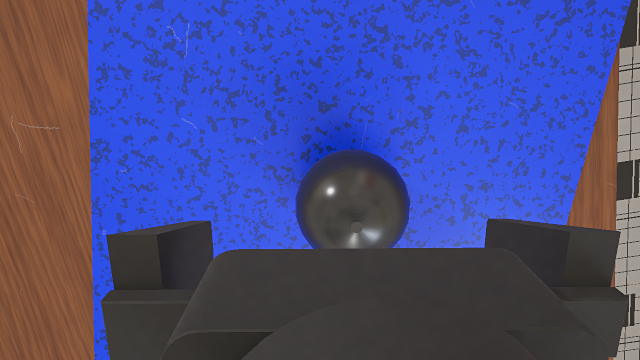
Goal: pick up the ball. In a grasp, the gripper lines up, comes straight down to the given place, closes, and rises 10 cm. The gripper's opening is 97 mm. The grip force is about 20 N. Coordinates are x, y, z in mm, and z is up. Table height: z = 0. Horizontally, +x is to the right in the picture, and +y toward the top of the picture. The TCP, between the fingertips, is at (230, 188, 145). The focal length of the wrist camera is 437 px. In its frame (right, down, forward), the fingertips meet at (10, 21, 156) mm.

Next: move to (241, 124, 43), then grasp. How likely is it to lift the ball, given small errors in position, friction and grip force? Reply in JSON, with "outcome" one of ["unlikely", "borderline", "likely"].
{"outcome": "unlikely"}

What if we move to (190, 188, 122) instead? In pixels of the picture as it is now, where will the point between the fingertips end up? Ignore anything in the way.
(245, 216)

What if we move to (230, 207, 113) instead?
(344, 165)

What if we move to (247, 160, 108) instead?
(378, 262)

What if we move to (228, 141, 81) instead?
(335, 273)
